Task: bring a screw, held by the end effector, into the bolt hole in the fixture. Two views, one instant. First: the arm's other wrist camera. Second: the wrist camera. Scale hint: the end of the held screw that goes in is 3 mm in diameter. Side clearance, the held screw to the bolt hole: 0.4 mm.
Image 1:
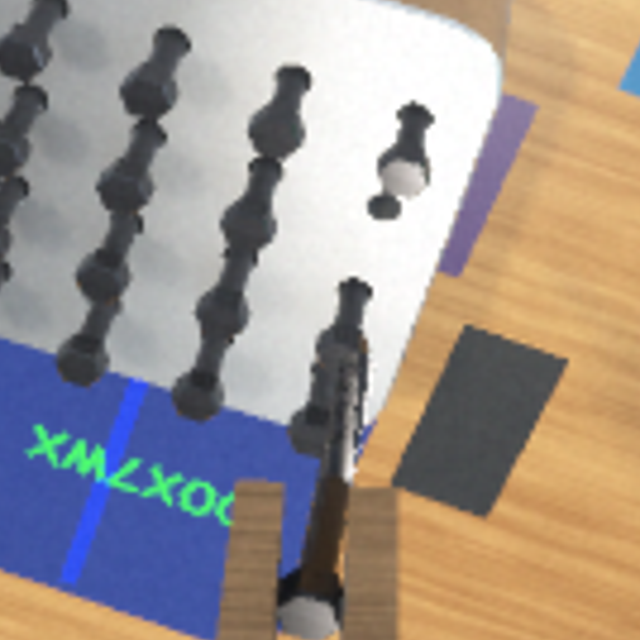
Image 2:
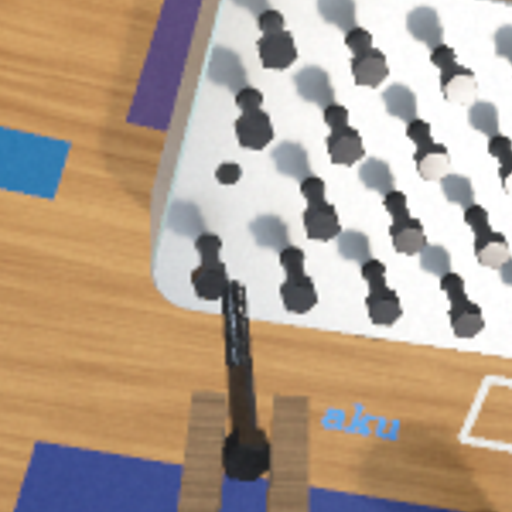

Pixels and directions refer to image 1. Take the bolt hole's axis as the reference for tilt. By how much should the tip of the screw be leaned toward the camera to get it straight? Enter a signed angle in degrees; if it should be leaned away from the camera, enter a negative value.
3°
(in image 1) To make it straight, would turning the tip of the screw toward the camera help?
Yes
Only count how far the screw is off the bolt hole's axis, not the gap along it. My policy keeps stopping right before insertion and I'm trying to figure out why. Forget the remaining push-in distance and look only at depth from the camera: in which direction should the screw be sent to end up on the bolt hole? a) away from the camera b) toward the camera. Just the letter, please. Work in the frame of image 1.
a
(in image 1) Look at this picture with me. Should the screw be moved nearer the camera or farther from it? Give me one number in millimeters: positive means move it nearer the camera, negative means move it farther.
-2.0 mm
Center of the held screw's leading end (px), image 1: (357, 363)
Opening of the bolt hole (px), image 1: (384, 207)
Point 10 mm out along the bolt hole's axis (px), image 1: (370, 275)
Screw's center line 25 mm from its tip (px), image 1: (310, 604)
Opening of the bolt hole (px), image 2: (228, 173)
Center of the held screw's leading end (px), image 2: (233, 289)
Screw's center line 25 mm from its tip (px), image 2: (246, 454)
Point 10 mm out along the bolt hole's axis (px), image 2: (233, 213)
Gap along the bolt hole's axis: 23.3 mm
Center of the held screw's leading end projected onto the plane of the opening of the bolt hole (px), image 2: (222, 185)
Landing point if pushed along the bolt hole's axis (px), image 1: (392, 192)
